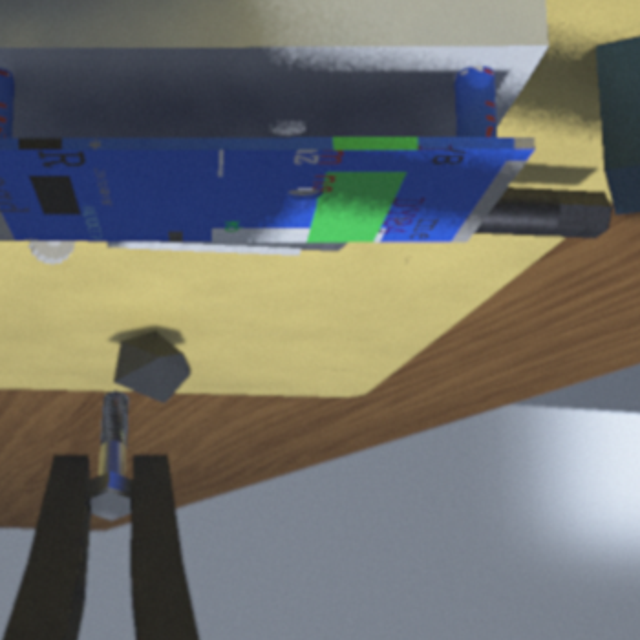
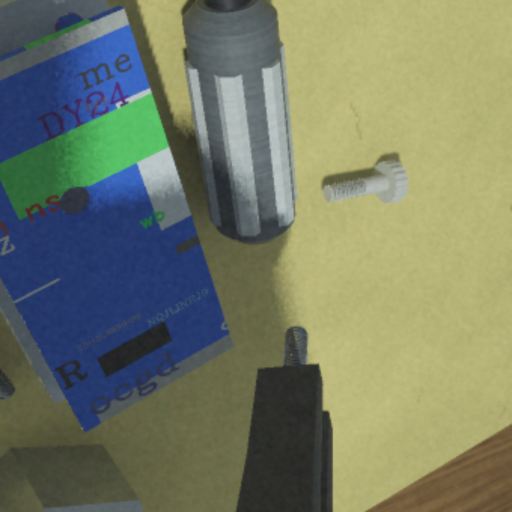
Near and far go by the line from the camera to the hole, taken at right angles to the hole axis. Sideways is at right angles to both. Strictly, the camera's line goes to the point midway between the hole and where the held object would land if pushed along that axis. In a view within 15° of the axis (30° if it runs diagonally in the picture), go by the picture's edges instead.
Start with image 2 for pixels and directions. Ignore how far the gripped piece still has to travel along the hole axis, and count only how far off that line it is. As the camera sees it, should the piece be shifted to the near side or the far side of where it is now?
the near side

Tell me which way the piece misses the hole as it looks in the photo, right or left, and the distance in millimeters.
Right, 11.8 millimeters

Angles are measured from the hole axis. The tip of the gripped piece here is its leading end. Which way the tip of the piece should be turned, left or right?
It should be turned to the left.

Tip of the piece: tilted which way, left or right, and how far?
32° to the right
